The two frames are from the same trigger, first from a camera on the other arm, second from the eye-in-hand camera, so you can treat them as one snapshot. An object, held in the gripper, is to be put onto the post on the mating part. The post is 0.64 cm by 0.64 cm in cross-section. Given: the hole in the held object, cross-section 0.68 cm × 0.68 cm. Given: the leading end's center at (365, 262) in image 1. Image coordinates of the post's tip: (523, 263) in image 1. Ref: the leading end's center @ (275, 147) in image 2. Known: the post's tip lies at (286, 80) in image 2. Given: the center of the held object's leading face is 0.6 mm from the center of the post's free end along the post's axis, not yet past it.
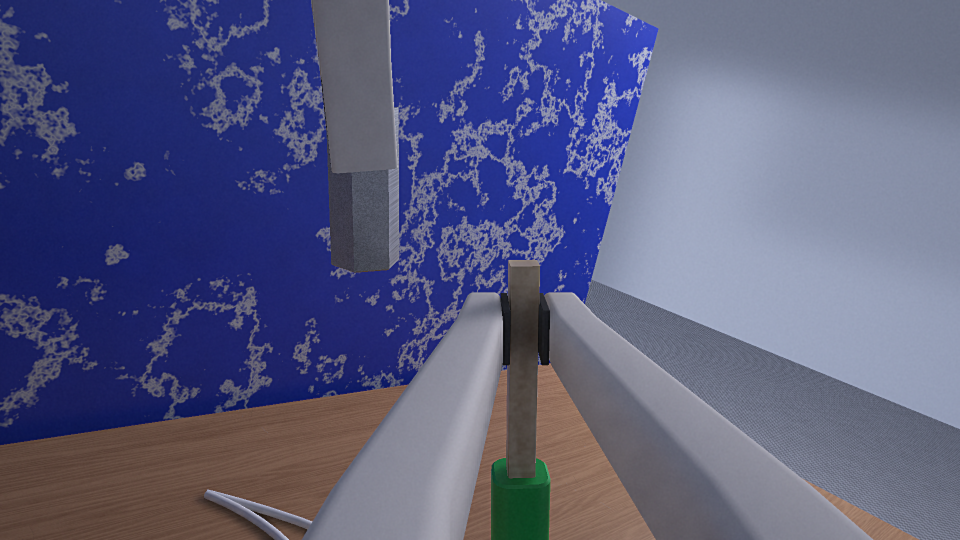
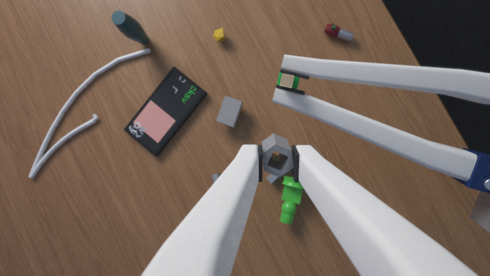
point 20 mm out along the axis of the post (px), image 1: (525, 170)

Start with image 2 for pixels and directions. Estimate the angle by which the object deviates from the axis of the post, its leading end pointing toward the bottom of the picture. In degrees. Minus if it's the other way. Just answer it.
+1

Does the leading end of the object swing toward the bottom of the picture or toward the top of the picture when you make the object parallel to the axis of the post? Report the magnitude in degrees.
up, 1 deg

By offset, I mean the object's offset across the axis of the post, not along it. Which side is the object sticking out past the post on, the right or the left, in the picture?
left

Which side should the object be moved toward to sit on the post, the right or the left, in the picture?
right

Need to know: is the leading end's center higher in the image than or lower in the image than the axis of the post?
lower

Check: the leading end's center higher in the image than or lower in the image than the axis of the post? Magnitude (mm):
lower, 33.5 mm
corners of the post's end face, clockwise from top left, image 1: (508, 259), (536, 259), (540, 266), (510, 266)
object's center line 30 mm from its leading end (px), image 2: (277, 159)
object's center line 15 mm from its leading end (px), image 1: (364, 193)
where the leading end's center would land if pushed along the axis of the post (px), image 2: (275, 146)
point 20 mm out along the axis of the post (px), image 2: (286, 80)

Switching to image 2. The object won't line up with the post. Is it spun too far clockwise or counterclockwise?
It's spun 12° too far clockwise.

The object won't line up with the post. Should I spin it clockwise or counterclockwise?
Spin it 12° counterclockwise.

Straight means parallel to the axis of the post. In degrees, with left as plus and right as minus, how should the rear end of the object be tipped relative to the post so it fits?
+5°
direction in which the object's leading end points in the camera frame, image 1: [-0.04, 0.95, 0.31]
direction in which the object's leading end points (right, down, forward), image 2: [0.05, -0.15, 0.99]
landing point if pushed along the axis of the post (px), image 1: (365, 265)

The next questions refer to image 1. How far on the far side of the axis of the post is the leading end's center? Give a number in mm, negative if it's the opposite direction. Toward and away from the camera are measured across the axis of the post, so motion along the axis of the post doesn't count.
-1.1
